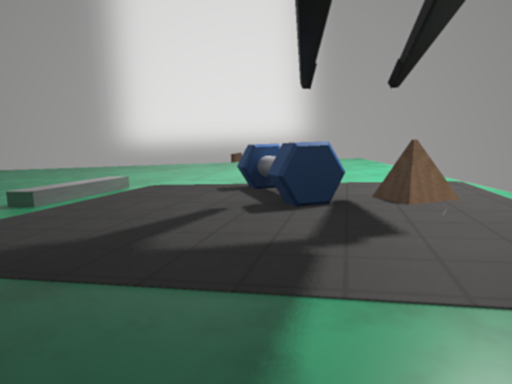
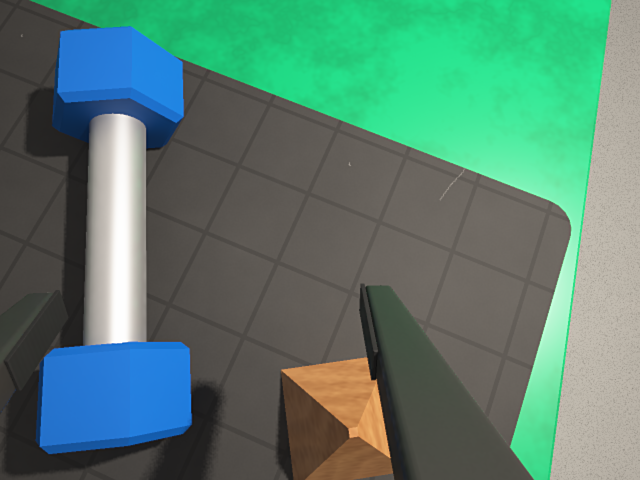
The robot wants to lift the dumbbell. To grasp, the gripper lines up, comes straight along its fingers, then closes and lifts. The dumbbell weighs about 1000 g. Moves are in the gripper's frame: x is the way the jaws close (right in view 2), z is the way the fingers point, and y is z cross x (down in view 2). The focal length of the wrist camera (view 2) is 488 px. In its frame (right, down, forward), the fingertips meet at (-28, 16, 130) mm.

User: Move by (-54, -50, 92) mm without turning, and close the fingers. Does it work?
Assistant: No

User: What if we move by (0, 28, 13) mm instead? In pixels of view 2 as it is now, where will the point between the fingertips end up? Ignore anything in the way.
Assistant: (229, 347)

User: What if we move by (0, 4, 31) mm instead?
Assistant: (229, 251)

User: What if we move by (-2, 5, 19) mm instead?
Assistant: (220, 275)

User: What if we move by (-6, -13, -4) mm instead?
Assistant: (180, 267)

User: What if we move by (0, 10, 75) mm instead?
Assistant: (244, 209)

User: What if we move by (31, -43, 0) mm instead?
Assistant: (330, 143)

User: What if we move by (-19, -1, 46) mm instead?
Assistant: (177, 219)
